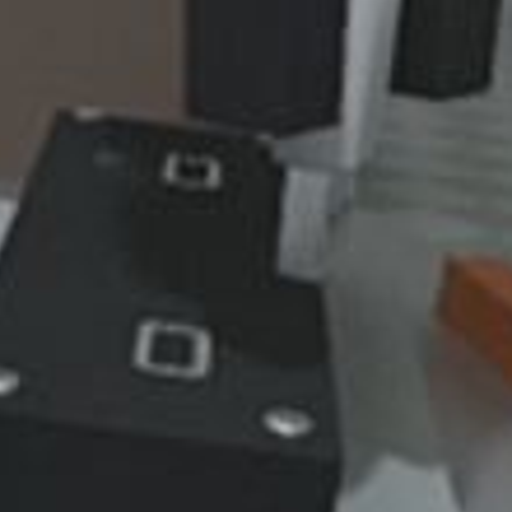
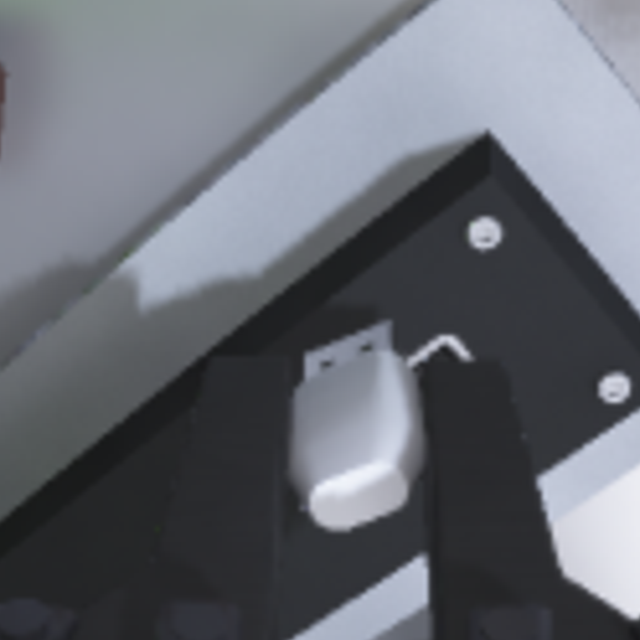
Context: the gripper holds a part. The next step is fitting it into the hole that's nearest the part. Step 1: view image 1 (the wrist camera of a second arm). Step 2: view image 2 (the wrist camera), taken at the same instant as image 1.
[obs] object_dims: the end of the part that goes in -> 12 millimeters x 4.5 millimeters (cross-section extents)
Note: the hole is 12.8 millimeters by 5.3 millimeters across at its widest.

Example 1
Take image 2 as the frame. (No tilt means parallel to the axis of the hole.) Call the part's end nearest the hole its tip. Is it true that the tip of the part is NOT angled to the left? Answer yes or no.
no

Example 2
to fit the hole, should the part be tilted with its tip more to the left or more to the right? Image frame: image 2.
right

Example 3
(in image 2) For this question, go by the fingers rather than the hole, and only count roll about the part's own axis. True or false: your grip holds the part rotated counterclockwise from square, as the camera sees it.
True

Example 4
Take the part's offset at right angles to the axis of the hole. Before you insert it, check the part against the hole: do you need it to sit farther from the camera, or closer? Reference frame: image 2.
Farther

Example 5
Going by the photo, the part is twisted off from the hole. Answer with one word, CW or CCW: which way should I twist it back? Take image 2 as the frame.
CCW

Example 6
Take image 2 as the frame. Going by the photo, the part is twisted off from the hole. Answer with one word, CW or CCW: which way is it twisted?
CW

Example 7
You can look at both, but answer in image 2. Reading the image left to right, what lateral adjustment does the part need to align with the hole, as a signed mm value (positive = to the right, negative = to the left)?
+9.7 mm
